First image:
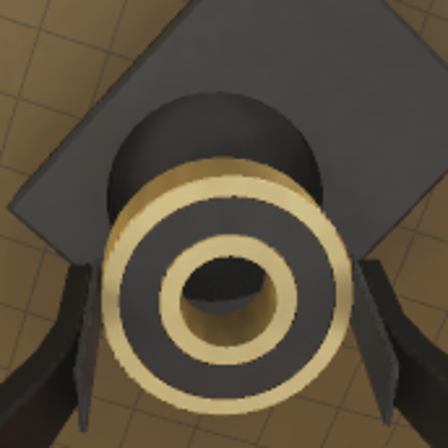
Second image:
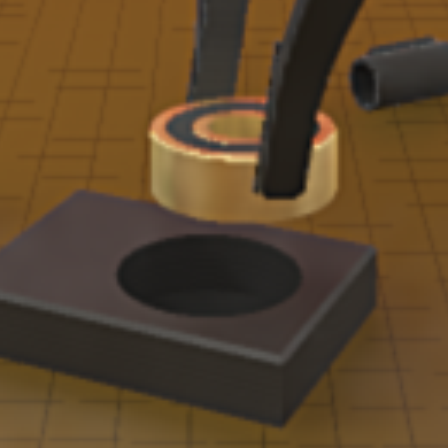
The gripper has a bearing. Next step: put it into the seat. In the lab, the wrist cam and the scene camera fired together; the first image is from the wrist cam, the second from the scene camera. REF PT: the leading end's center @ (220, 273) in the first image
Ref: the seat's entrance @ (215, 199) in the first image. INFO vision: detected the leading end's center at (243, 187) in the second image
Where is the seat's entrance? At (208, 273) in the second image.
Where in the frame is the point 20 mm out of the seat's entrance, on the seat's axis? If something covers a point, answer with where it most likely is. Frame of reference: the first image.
(220, 230)
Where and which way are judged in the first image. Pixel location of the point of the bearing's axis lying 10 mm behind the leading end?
(226, 294)
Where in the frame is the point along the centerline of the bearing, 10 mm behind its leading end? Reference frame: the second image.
(242, 142)
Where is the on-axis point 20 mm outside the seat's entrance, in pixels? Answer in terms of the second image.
(208, 184)
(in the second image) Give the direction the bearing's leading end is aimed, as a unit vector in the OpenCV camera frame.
[0.03, 0.98, 0.18]
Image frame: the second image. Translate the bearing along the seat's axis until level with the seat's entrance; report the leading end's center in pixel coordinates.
(243, 268)
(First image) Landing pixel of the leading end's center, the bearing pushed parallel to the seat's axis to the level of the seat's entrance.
(216, 240)
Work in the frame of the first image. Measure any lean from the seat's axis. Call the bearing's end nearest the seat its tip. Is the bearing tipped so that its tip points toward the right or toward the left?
Its tip points toward the left.
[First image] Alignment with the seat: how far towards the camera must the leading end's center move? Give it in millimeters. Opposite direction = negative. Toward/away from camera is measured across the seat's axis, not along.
7.6
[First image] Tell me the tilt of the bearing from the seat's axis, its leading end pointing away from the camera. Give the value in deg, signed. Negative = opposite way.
0
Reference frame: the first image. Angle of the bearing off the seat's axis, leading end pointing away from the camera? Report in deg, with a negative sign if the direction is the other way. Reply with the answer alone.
0
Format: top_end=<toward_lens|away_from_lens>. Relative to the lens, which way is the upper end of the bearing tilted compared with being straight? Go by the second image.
top_end=away_from_lens
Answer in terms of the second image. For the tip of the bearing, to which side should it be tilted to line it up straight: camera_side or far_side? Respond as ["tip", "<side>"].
["tip", "far_side"]
